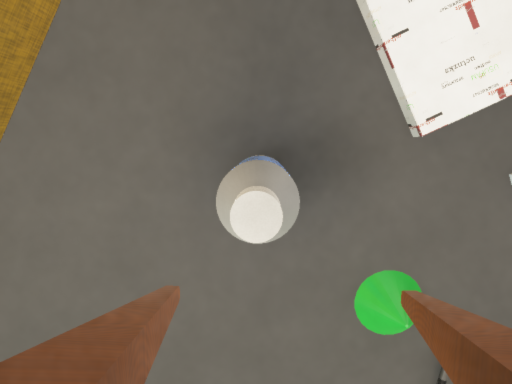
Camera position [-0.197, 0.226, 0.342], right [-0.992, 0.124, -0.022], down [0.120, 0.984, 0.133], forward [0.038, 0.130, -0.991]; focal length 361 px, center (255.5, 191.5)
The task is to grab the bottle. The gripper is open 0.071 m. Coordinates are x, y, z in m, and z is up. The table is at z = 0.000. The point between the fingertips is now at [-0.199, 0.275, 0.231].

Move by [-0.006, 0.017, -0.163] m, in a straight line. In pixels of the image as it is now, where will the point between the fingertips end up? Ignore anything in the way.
[285, 227]

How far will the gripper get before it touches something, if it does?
About 0.122 m
